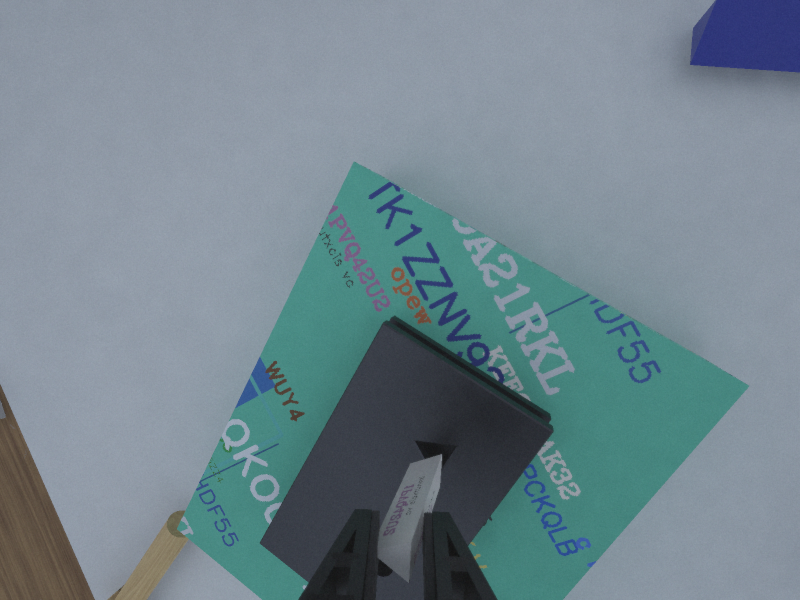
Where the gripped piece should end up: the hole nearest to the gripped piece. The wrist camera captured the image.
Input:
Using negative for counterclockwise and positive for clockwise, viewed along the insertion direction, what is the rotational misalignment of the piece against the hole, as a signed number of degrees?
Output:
-26.0°
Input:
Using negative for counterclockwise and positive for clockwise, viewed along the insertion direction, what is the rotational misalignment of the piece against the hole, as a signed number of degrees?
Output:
-26.0°
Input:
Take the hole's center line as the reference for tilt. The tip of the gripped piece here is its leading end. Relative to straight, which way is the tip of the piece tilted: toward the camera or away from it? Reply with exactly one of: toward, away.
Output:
toward
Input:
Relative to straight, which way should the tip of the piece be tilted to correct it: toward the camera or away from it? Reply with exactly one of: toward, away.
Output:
away
